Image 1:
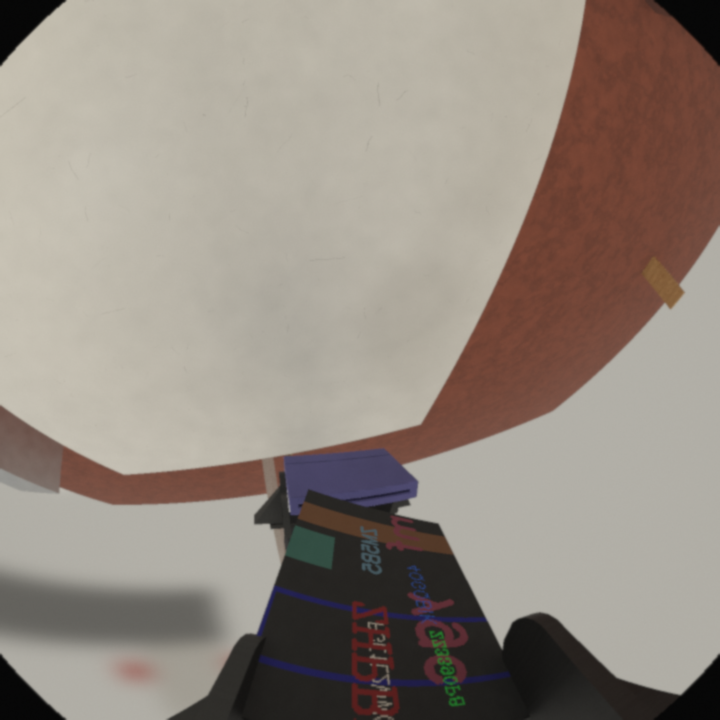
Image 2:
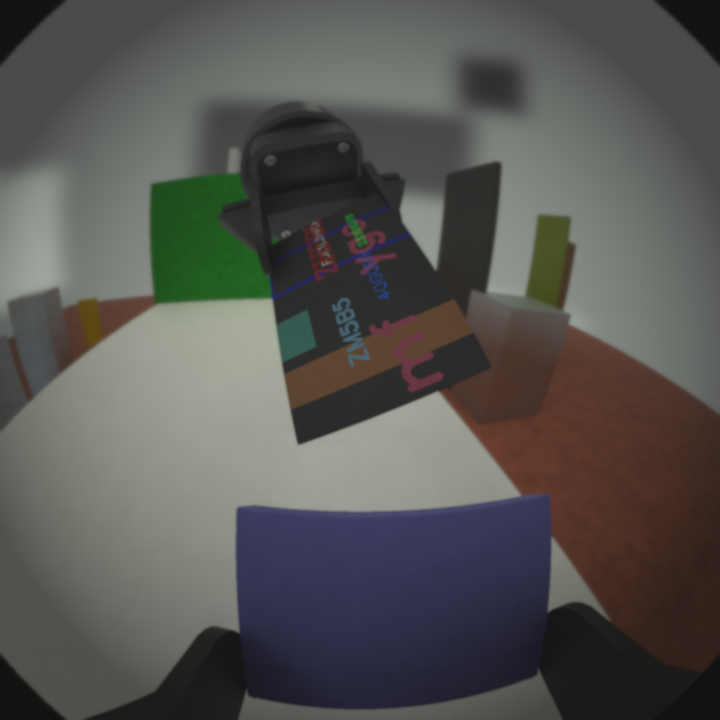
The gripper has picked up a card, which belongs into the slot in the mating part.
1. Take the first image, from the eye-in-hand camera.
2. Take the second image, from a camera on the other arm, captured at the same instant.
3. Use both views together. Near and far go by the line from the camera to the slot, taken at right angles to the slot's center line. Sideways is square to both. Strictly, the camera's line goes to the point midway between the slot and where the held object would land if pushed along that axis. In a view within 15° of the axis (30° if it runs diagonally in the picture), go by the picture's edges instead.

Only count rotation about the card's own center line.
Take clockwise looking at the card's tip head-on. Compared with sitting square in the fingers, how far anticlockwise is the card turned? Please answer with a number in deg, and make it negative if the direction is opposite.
+19
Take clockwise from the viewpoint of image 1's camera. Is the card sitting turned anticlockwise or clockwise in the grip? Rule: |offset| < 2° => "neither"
Clockwise
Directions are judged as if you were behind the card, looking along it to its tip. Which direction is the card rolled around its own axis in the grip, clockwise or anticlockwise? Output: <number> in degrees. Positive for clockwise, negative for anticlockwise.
+19
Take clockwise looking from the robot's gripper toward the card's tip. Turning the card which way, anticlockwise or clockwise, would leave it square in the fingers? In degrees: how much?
19° anticlockwise
